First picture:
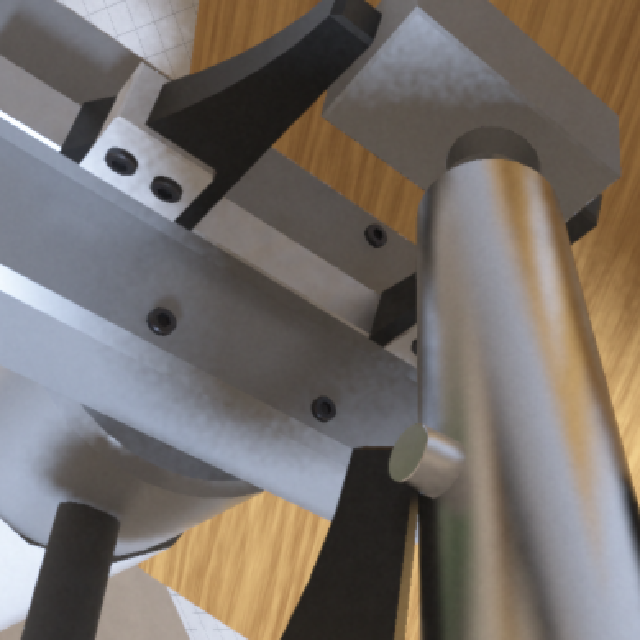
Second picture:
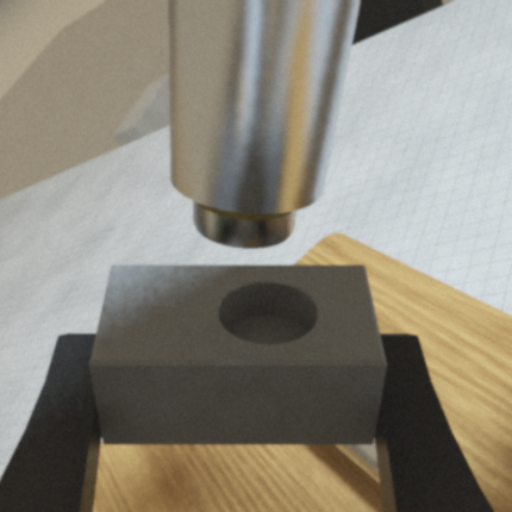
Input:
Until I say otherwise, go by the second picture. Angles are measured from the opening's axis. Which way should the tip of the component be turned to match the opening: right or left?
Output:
Right
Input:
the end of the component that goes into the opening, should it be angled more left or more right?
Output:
right
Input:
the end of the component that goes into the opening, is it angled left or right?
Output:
left
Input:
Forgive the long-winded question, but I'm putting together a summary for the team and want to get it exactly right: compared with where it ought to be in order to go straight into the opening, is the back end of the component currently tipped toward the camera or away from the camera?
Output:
Away
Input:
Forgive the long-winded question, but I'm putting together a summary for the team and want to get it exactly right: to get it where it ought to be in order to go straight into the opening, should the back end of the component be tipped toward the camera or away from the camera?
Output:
Toward
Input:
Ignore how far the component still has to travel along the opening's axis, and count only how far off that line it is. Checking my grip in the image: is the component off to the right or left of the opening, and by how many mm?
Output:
Left, 3.6 mm
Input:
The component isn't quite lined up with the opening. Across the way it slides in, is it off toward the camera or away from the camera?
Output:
away
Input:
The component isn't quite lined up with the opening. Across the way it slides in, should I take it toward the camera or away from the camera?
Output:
toward
